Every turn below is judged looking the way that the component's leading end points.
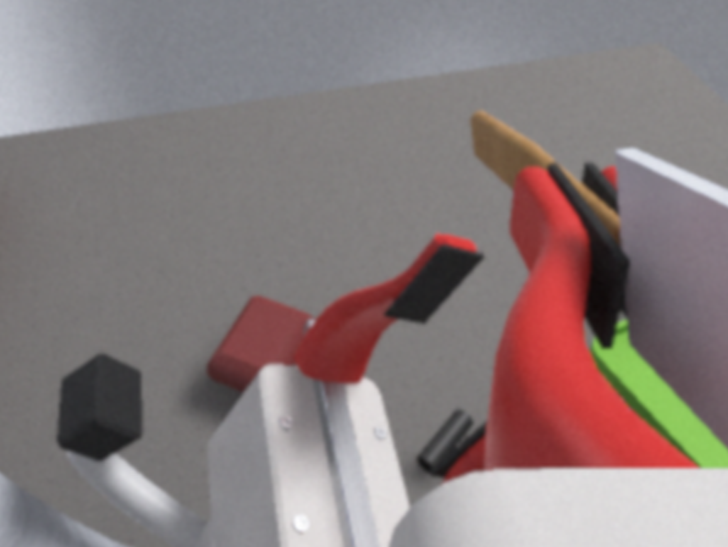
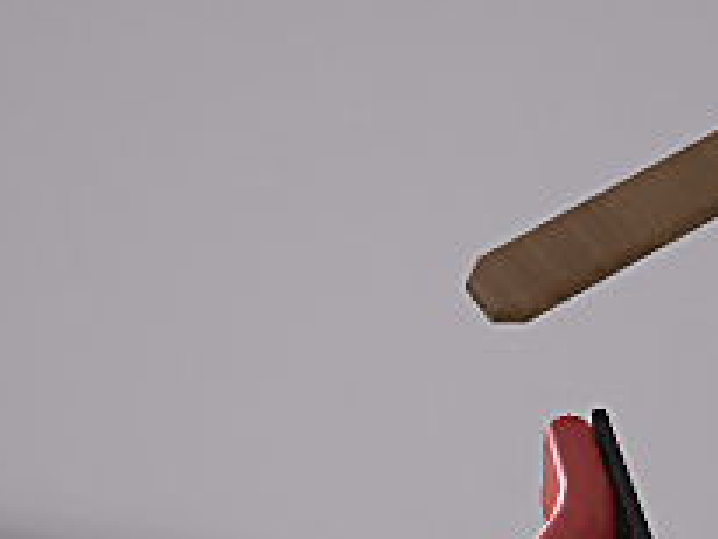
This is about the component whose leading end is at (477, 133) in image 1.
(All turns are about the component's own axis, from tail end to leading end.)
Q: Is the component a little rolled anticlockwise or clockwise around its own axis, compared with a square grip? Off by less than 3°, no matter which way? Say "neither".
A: anticlockwise
